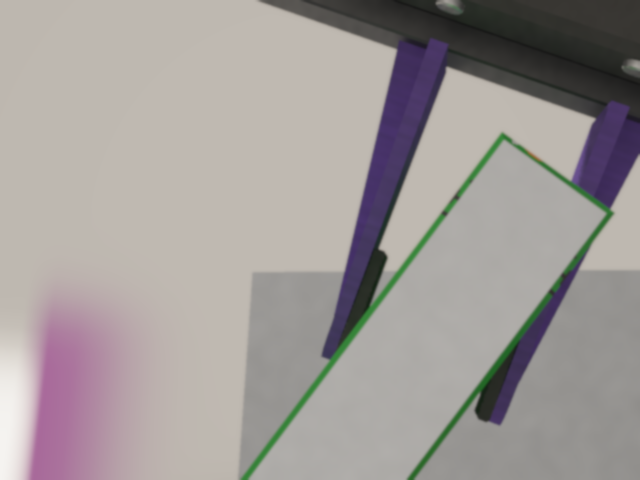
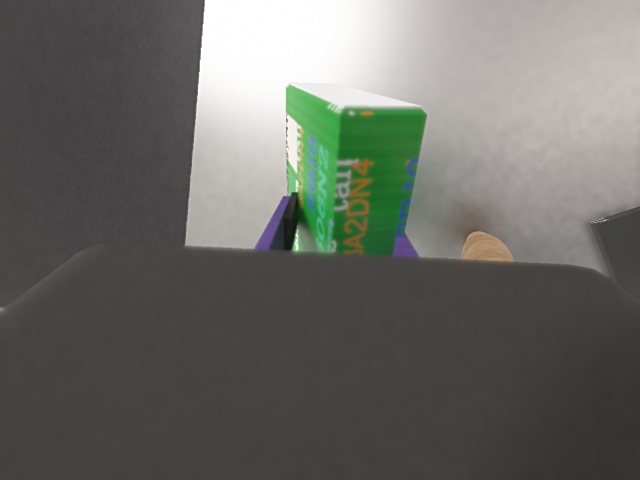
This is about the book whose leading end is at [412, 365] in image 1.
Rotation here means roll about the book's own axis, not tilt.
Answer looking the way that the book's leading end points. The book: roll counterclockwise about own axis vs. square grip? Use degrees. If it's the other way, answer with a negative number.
+16
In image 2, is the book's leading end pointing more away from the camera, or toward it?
away
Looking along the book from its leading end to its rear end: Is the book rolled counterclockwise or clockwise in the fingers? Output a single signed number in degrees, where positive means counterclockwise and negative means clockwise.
-16
